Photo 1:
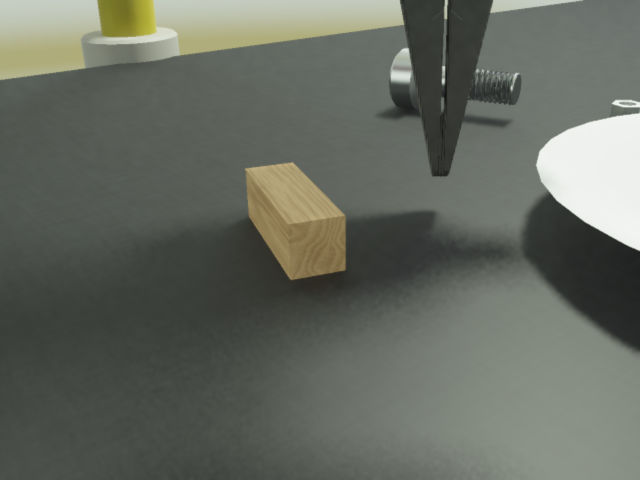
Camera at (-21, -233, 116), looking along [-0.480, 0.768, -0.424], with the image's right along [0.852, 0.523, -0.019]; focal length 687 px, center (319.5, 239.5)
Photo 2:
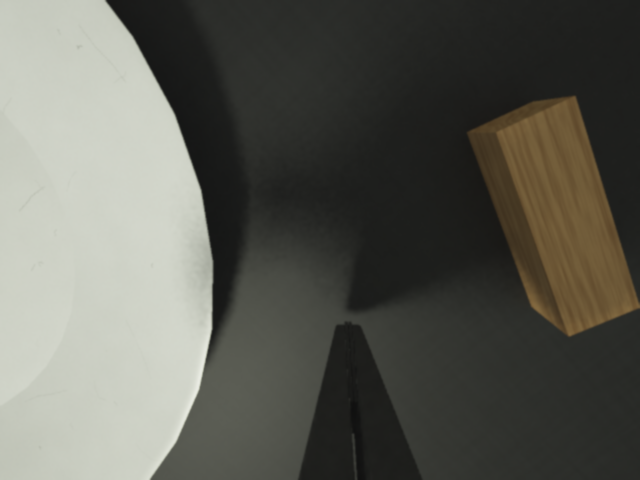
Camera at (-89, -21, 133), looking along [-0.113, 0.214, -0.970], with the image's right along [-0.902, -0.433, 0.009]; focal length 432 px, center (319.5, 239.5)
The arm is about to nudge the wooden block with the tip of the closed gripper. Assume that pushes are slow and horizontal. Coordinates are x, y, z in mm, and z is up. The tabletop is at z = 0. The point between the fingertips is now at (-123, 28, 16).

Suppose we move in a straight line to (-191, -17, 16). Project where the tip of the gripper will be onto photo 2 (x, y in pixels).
(622, 300)

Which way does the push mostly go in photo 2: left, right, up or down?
right

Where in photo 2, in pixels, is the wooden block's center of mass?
(550, 216)

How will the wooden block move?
It slides, and turns counterclockwise by about 35° (seen from above).

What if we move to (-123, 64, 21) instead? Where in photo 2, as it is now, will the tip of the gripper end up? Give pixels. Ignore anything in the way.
(295, 444)

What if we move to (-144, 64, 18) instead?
(356, 462)

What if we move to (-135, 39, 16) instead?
(366, 381)

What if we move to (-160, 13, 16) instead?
(478, 344)
